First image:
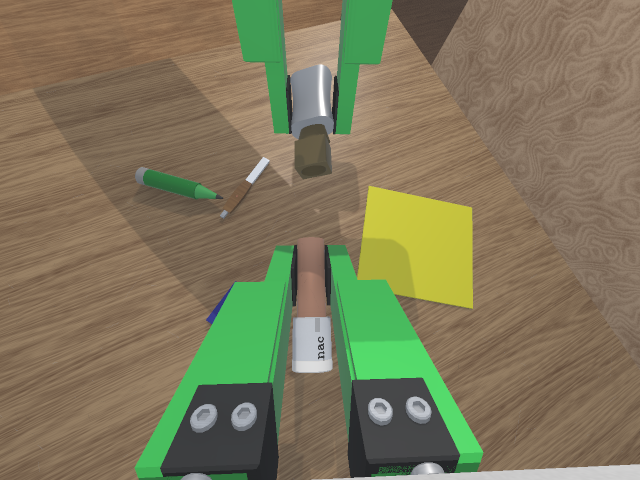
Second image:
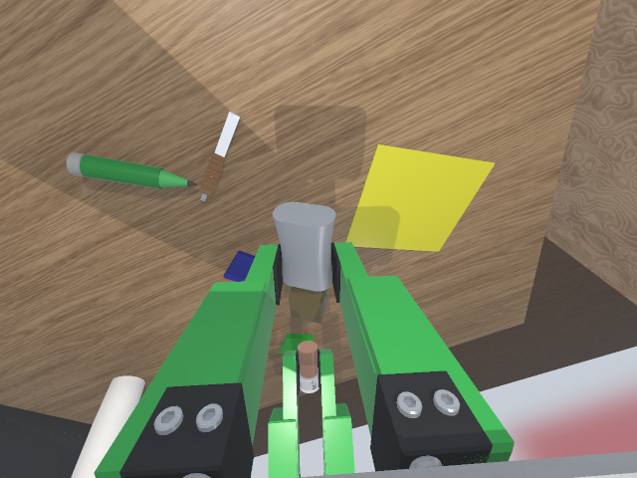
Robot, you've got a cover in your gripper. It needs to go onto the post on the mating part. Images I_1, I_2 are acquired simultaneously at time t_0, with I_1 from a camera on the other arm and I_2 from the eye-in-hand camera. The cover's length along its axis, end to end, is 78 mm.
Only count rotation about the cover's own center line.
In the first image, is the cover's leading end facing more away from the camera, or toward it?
toward

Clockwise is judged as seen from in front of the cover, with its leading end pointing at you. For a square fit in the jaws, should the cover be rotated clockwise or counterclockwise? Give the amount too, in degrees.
clockwise, 19 degrees

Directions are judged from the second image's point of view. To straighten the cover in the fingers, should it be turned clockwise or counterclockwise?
counterclockwise
